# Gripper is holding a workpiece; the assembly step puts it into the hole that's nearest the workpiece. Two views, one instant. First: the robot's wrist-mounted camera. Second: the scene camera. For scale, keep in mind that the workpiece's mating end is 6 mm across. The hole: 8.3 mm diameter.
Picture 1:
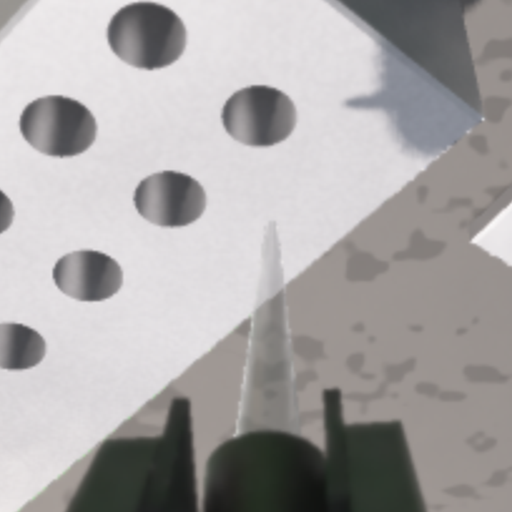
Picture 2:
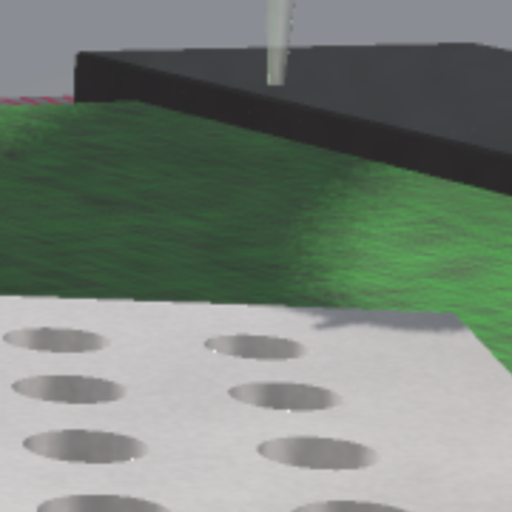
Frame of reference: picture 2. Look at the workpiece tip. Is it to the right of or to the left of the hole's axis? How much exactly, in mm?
0.1 mm right
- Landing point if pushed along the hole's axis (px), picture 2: (258, 343)
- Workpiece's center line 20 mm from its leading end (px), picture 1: (269, 370)
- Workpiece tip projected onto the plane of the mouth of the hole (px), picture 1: (269, 111)
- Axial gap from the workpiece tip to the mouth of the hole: 19.5 mm
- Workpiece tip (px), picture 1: (271, 225)
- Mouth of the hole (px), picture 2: (257, 347)
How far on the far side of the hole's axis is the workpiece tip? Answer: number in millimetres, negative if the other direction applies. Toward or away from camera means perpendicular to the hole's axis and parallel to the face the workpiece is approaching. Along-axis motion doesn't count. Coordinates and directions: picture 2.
1.3
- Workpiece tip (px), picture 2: (275, 84)
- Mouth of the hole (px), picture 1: (259, 116)
